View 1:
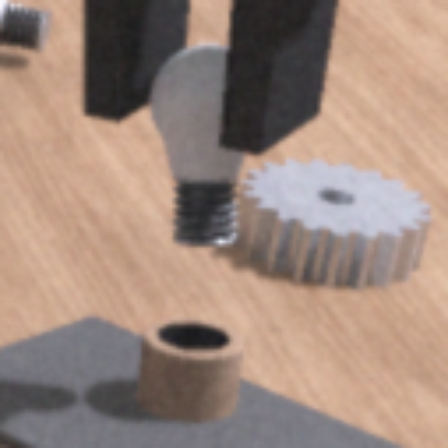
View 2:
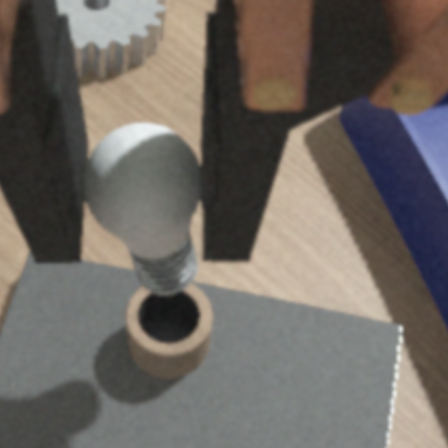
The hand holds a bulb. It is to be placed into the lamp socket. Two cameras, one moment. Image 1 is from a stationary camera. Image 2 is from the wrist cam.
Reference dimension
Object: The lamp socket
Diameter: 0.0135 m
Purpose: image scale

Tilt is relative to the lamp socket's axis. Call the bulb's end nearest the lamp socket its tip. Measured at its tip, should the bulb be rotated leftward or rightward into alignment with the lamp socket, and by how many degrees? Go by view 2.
Leftward, 8.8°
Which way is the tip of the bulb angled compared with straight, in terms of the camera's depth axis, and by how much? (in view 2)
Toward the camera, 6.7°
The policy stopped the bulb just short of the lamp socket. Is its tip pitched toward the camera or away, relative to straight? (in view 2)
Its tip is pitched toward the camera.
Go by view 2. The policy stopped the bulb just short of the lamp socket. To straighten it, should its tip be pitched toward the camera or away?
Its tip should be pitched away from the camera.
